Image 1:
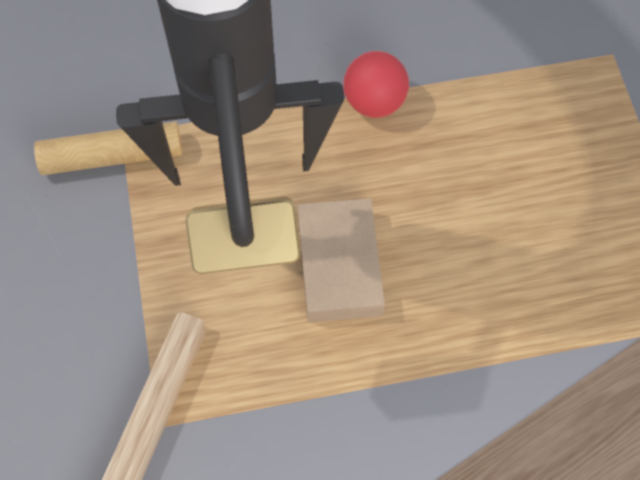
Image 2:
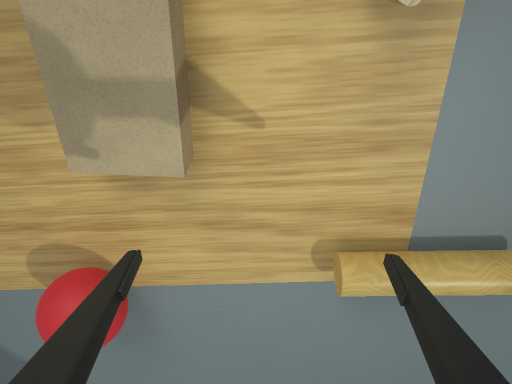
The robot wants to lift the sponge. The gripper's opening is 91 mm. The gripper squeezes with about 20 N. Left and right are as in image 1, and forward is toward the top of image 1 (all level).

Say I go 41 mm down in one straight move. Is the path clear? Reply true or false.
true
